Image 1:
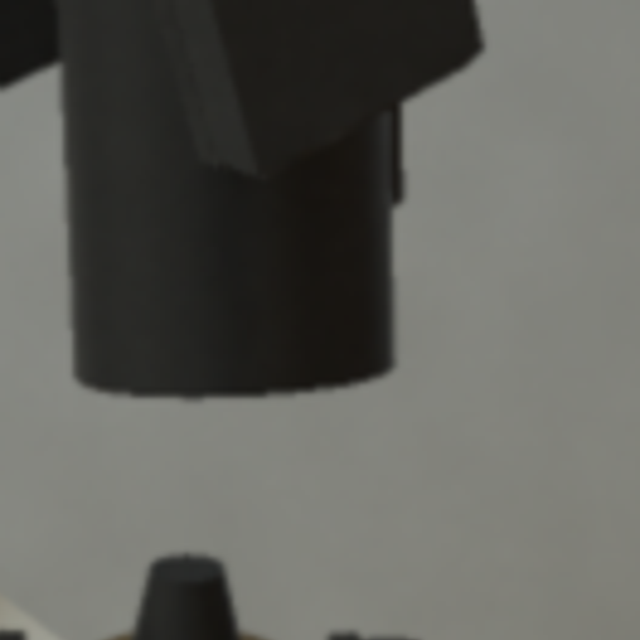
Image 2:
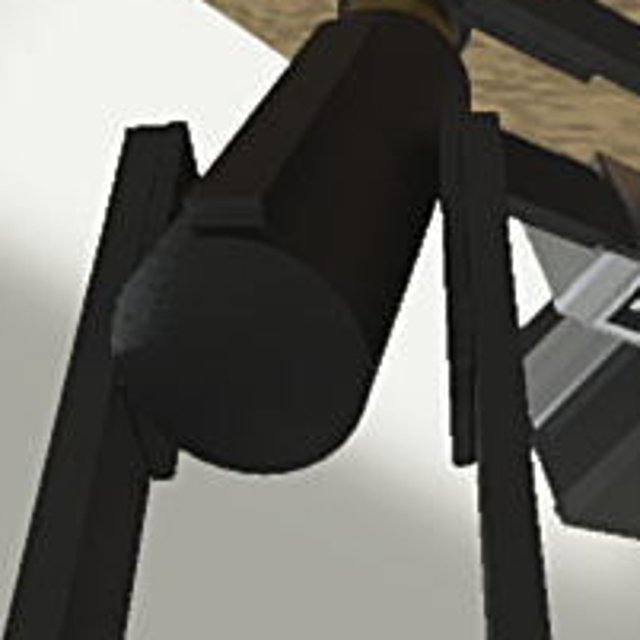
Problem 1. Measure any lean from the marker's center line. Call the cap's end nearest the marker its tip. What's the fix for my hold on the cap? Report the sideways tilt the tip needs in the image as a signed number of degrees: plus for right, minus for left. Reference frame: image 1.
-3°
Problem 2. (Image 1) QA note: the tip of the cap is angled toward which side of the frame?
Right
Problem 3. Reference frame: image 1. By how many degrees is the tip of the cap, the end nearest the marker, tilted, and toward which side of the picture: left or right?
3° to the right
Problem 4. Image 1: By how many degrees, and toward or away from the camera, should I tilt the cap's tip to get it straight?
7 degrees, away from the camera.
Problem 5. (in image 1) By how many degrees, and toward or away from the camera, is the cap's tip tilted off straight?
7 degrees, toward the camera.
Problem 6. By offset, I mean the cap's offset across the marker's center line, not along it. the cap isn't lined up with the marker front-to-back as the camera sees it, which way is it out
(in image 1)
back, away from the camera
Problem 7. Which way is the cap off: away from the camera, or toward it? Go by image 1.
away
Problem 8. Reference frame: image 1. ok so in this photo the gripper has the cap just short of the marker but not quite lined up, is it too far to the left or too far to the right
too far to the right
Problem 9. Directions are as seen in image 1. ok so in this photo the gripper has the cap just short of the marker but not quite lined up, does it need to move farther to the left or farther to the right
farther to the left
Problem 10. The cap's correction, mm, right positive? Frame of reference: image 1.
-2.8 mm
